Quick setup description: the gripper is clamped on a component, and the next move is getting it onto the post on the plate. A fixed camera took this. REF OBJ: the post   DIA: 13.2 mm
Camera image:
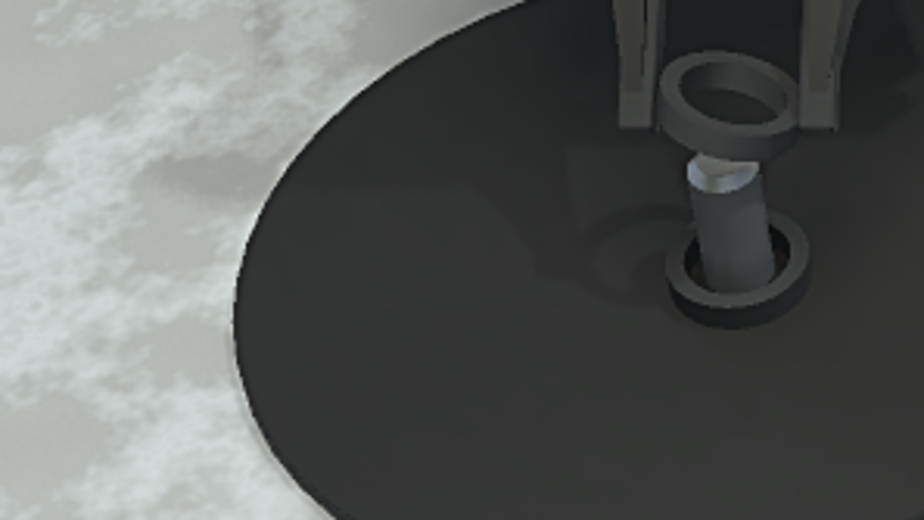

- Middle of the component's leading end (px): (727, 119)
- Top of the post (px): (721, 160)
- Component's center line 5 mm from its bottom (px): (732, 97)
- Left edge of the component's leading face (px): (654, 112)
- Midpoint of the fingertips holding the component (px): (727, 133)
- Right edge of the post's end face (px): (745, 156)
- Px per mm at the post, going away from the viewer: 3.6
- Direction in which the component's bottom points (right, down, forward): [-0.20, 0.87, 0.46]
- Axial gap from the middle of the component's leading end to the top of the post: 6.1 mm
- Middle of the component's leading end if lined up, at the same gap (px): (717, 135)
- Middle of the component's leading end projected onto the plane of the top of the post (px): (731, 144)
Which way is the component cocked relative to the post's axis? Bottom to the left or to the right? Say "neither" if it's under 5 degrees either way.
Left
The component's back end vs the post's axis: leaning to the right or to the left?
Right
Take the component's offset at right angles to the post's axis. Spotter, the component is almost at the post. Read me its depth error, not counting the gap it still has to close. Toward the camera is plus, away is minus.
-3.7 mm
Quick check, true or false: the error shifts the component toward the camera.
False
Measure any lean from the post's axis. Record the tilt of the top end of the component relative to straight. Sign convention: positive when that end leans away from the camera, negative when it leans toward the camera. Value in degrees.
5°
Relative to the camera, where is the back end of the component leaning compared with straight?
Away from the camera
